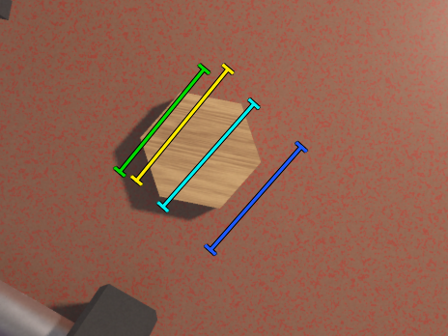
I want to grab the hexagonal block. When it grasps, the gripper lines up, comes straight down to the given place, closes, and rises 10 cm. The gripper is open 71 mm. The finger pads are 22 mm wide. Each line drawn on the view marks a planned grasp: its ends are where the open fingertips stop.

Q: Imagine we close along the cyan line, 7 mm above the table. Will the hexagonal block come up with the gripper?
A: Yes
